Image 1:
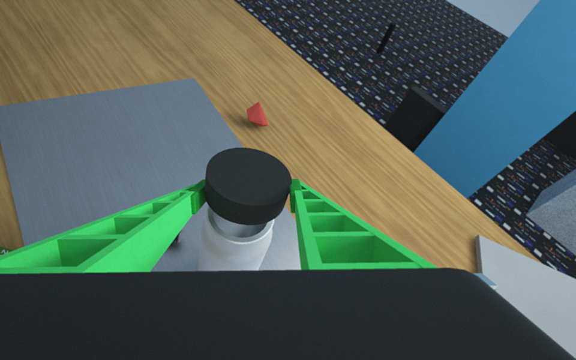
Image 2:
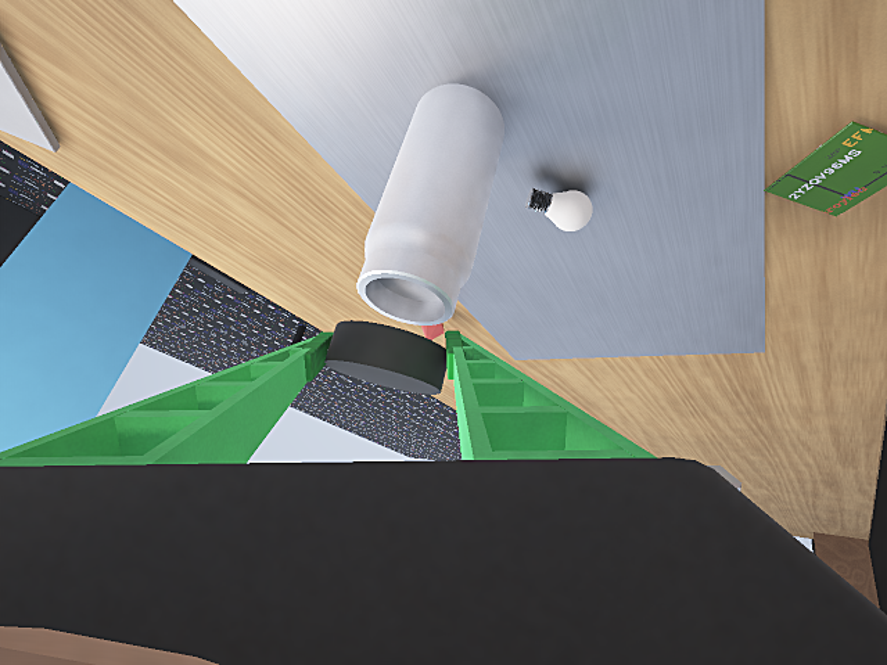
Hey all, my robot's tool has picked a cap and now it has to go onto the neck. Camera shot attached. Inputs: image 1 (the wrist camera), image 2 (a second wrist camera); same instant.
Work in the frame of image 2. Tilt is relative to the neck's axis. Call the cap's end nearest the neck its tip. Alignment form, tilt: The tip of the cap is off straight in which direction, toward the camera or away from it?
The tip is off straight by 9° toward the camera.

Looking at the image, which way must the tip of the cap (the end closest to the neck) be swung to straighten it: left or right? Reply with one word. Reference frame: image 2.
right

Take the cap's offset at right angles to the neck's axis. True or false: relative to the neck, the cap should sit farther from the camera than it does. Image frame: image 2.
False

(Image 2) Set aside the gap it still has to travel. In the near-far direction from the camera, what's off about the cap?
It's too far from the camera.

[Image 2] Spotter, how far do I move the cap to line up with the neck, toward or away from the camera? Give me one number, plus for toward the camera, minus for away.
+1.6 mm
